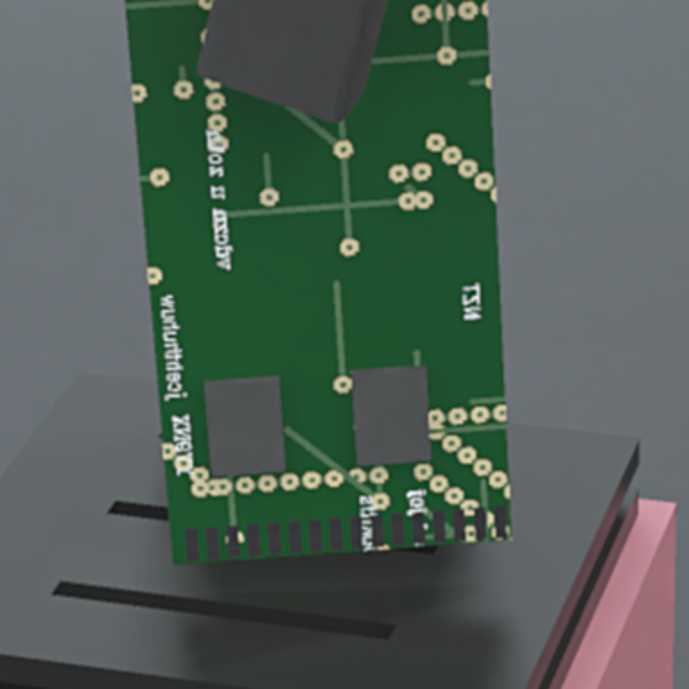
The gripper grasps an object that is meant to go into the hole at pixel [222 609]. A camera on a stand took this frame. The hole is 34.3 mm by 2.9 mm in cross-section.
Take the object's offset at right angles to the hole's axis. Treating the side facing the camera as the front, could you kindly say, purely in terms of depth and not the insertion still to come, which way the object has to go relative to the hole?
Toward the front
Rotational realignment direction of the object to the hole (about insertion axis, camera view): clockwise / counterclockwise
clockwise
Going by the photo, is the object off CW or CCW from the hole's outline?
It's off 19° CCW.
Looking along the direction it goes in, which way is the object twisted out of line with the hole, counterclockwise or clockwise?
It's twisted 19° counterclockwise out of line.
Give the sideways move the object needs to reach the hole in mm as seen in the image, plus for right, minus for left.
-11.8 mm
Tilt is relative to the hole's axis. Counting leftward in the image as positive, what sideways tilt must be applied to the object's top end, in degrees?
-2°
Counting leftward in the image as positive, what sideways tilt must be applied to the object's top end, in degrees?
-2°
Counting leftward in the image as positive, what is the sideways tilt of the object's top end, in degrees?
2°
